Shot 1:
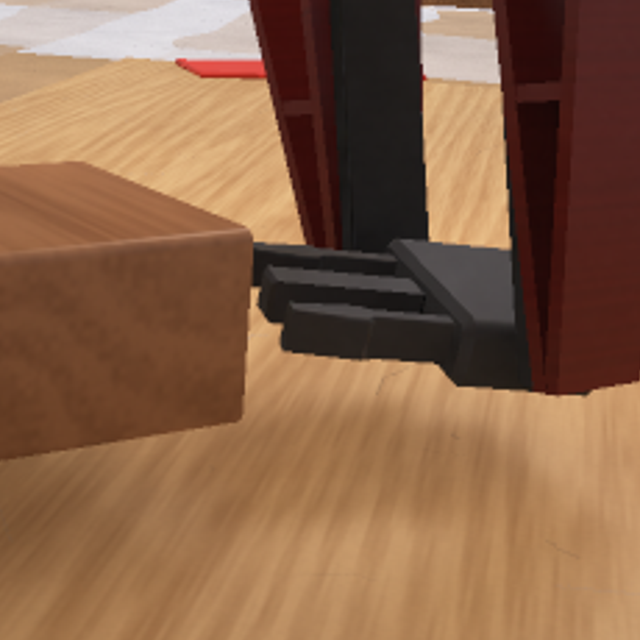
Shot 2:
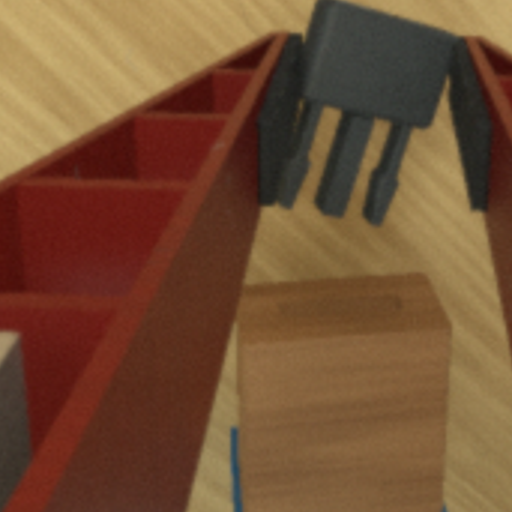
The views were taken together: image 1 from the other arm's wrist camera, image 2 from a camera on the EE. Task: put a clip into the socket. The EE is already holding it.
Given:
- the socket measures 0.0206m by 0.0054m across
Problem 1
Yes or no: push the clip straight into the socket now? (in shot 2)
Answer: No. Tilt the clip's back end 17 deg left and 9 deg to the near side, pivoting on its leading end. Turn it 9 deg clockwise, as seen from its back end. Shift the clip 2.3 mm right and 3.1 mm to the near side. Then slide it straight in.

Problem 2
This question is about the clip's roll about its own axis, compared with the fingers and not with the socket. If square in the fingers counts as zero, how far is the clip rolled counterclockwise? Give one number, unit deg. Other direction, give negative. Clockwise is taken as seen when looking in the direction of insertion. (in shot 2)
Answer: 22

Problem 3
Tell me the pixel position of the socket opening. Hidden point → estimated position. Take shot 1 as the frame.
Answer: (151, 280)

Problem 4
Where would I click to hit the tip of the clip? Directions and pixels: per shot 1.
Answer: (263, 294)

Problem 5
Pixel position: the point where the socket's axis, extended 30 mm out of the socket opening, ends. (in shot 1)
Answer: (381, 255)

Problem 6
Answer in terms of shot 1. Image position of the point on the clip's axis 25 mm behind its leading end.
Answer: (477, 312)

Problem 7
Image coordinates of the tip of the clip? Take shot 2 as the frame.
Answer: (327, 212)

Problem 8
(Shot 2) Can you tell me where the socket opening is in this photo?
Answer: (340, 305)

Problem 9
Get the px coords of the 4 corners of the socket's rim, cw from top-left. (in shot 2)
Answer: (277, 302), (397, 293), (403, 309), (280, 318)

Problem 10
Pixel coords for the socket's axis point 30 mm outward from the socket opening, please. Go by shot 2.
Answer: (342, 136)

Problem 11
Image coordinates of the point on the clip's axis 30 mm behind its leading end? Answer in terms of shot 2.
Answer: (382, 40)

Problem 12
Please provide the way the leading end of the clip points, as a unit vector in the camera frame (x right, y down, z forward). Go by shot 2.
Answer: [-0.30, 0.94, 0.13]

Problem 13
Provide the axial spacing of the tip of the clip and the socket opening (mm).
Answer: 15.5 mm

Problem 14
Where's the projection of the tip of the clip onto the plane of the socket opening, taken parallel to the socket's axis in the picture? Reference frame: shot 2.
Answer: (326, 296)

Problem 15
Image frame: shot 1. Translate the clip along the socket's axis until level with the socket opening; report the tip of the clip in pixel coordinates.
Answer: (141, 308)

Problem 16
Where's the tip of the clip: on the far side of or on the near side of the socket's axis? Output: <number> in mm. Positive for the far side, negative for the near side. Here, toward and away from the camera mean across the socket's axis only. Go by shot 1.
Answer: 2.8

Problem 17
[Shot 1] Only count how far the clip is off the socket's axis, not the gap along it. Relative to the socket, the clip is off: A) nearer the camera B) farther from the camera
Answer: B
